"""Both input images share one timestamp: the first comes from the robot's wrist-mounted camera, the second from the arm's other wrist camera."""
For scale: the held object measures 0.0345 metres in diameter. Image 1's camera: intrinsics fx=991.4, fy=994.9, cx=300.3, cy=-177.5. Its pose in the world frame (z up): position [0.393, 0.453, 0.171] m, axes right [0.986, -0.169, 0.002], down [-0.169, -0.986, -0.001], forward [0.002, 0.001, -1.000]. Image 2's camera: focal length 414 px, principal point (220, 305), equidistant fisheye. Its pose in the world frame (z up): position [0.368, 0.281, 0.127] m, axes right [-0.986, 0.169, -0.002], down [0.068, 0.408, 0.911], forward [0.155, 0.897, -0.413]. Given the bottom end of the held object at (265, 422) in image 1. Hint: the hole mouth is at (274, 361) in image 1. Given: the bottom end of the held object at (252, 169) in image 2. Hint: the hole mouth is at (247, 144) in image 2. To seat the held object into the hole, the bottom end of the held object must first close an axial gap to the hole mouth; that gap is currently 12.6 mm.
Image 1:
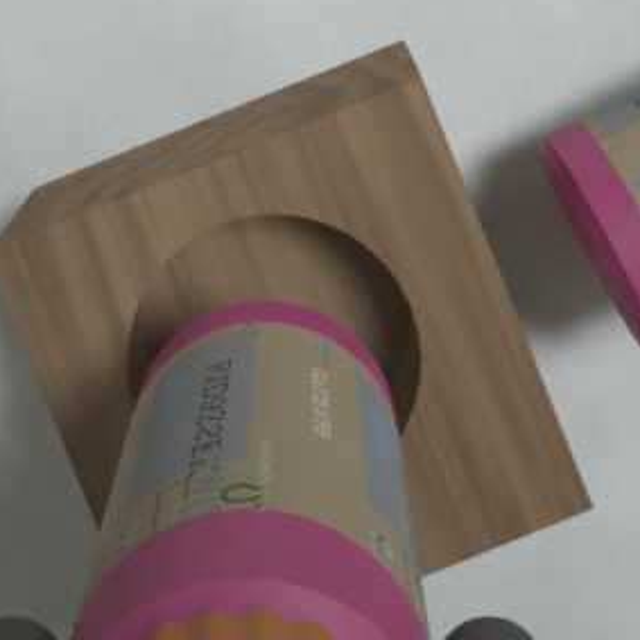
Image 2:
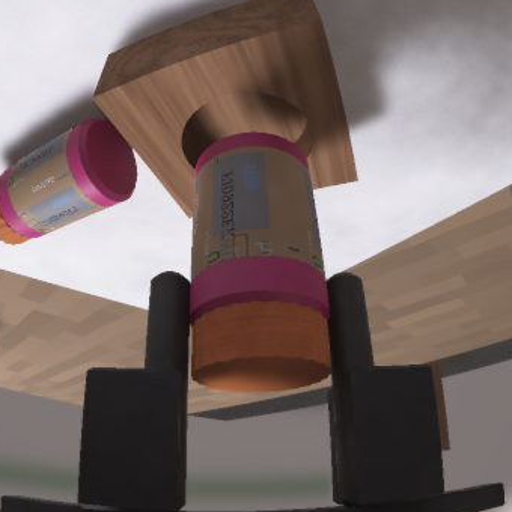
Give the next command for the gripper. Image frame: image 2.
It's lined up and straight, so push it straight in.
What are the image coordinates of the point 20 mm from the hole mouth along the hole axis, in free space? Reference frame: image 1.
(270, 447)
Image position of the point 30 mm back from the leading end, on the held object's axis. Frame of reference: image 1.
(255, 597)
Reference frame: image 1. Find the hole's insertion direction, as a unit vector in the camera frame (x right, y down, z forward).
[0.00, 0.00, 1.00]
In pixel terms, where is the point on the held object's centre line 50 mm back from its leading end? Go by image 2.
(259, 321)
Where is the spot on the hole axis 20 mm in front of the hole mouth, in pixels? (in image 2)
(249, 189)
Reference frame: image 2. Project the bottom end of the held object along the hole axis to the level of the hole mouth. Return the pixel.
(250, 141)
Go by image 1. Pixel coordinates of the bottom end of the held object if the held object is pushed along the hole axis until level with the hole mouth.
(268, 370)
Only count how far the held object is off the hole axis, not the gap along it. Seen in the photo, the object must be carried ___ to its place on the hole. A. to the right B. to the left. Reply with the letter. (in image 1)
A
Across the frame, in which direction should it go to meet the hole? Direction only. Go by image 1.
right
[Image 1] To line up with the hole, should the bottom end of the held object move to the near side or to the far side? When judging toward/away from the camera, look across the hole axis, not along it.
near side
